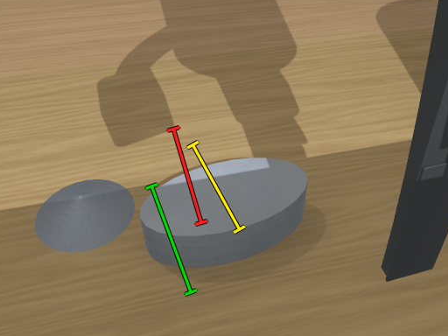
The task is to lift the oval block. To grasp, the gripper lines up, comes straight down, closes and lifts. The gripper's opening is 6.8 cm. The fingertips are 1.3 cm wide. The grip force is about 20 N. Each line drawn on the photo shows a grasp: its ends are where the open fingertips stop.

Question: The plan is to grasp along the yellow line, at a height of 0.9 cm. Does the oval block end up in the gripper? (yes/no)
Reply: no
